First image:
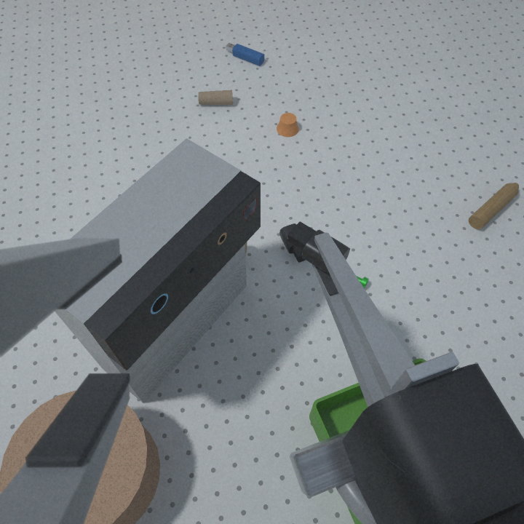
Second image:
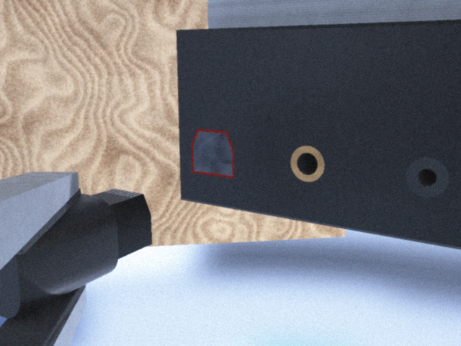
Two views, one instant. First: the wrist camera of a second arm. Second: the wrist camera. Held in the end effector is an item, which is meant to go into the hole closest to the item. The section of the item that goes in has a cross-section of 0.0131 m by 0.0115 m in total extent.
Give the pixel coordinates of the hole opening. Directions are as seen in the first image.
(250, 209)
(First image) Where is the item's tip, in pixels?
(293, 232)
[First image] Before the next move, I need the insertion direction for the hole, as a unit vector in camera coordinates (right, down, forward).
[-0.80, -0.52, 0.31]
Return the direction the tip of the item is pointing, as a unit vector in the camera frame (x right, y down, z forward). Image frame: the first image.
[-0.80, -0.52, 0.31]
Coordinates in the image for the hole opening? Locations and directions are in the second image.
(212, 153)
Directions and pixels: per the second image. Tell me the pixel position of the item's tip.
(130, 214)
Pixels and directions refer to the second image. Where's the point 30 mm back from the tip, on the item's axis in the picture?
(17, 256)
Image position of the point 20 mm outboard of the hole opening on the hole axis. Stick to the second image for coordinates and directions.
(168, 165)
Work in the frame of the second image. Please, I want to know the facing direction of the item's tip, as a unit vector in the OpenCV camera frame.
[0.54, -0.19, 0.82]
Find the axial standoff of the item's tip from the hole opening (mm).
37.3 mm
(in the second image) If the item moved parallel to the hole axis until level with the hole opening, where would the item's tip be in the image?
(219, 182)
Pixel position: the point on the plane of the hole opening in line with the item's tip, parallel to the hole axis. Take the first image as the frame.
(247, 204)
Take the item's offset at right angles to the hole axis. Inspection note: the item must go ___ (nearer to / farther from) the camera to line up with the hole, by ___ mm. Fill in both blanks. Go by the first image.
Farther from, 8.5 mm
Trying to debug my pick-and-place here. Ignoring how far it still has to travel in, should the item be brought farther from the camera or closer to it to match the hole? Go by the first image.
Farther
